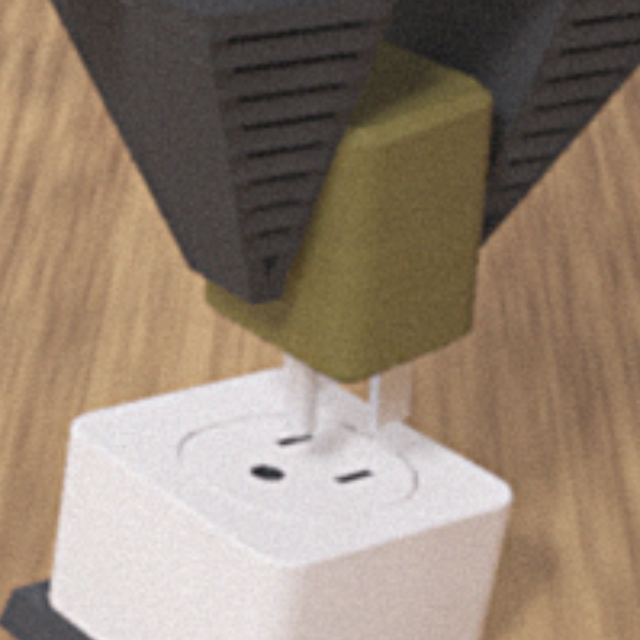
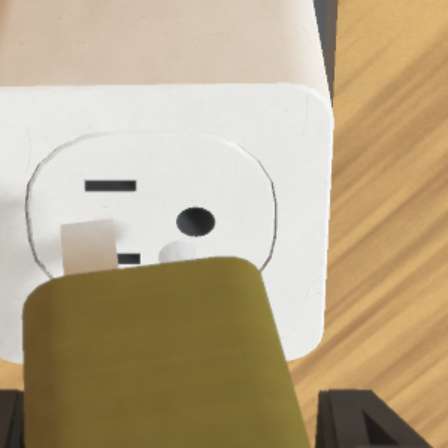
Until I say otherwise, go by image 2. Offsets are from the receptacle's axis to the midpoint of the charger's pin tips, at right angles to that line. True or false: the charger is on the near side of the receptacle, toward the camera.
True
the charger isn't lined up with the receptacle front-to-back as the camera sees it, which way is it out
forward, toward the camera
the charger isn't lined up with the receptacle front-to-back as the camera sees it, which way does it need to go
back, away from the camera
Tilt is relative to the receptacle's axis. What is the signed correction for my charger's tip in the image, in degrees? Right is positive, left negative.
9.4°
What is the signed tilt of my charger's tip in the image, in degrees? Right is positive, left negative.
-9.4°
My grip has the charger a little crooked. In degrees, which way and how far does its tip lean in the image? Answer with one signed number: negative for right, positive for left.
9.4°
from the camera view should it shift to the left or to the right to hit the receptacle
to the right
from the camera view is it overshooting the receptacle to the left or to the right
to the left
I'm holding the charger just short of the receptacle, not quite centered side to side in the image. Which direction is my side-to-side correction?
Rightward.
